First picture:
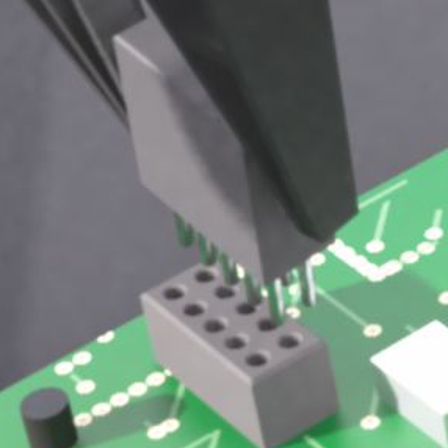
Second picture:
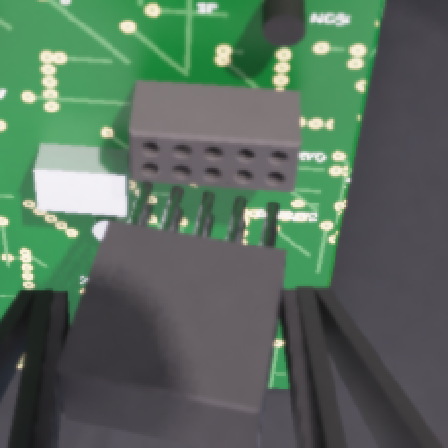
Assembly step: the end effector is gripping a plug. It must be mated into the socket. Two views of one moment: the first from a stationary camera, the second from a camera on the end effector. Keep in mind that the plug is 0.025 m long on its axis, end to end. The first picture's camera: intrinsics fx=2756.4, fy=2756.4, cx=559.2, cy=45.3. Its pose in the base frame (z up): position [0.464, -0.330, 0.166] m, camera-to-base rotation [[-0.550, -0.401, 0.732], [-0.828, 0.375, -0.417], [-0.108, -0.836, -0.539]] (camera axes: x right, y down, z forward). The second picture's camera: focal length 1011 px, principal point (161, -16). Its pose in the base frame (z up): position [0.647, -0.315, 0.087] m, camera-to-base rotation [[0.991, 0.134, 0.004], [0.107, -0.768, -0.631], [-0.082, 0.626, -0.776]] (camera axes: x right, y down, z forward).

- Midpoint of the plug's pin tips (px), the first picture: (247, 271)
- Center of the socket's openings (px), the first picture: (231, 315)
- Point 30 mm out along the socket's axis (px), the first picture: (171, 42)
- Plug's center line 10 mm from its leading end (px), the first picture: (234, 192)
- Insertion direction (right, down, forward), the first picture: [0.11, 0.84, 0.54]
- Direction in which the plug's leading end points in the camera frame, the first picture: [0.04, 0.76, 0.65]
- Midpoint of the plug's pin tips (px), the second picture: (209, 206)
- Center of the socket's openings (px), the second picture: (213, 164)
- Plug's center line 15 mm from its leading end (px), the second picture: (180, 321)
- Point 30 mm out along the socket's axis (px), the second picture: (199, 424)
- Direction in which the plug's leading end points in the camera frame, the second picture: [0.23, -0.58, 0.78]
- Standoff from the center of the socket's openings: 4 mm
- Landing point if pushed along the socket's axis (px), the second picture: (210, 178)
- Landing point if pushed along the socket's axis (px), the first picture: (254, 304)
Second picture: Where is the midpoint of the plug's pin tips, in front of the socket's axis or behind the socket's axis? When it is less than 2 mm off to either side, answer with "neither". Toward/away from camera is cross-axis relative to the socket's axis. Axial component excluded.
Behind
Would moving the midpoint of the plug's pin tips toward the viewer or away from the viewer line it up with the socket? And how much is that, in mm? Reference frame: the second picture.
2 mm toward
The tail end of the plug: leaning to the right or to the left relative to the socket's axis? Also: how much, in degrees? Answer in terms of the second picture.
8 deg left
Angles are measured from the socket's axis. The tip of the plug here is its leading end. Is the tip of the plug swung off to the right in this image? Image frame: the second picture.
Yes.
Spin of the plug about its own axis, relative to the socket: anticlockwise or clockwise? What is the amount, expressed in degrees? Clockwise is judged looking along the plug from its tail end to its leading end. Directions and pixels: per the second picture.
2 deg anticlockwise
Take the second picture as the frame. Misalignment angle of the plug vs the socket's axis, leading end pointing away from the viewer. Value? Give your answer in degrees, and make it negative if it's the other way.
2
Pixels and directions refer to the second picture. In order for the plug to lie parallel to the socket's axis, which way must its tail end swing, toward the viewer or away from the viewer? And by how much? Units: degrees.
2 deg away
